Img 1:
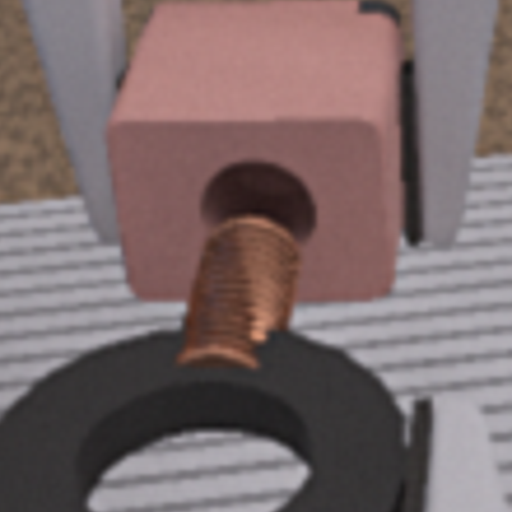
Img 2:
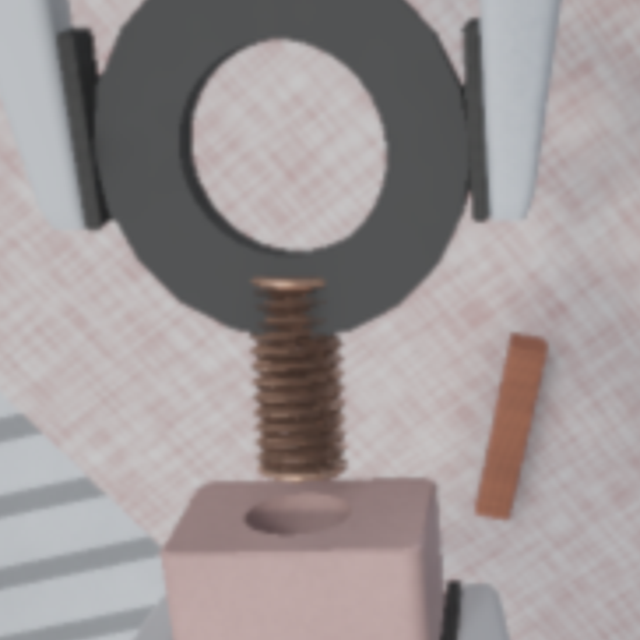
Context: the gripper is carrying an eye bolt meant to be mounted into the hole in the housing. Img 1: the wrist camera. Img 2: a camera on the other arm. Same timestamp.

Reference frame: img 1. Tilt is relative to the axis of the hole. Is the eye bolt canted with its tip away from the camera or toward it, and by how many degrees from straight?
Tip toward the camera, 7.1°
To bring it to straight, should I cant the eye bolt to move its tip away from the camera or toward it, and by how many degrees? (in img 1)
Tip away from the camera, 7.1°
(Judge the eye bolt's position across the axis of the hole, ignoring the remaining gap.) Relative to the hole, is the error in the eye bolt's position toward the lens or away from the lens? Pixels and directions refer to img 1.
Away from the lens
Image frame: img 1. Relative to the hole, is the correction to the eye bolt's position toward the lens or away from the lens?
Toward the lens
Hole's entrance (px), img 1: (258, 212)
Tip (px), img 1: (252, 256)
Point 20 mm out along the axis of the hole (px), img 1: (226, 346)
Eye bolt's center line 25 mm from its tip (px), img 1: (201, 469)
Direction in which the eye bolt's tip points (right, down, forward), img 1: [0.03, -0.68, 0.73]
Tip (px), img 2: (302, 471)
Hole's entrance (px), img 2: (298, 513)
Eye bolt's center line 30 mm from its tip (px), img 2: (285, 101)
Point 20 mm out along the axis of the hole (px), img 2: (272, 280)
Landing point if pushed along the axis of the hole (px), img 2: (306, 503)
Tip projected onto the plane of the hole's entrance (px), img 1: (257, 237)
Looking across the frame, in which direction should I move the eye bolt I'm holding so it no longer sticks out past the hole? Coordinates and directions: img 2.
To the left.
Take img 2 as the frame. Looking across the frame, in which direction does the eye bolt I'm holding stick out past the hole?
To the right.
